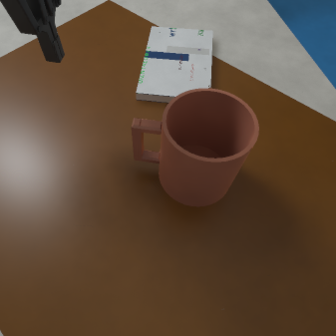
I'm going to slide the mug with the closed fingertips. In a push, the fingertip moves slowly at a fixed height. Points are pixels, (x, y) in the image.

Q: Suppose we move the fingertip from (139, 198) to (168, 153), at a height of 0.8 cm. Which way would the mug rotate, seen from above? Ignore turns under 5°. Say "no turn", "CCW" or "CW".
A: CW
